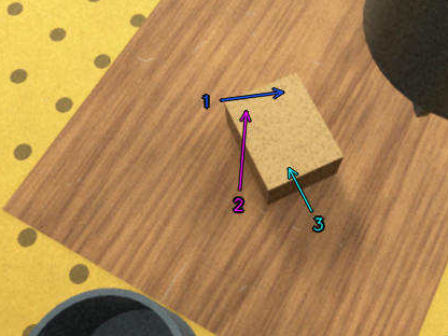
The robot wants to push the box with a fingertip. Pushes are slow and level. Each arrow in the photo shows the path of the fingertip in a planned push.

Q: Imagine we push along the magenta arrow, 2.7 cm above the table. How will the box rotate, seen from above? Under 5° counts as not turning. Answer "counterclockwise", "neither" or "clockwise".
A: clockwise
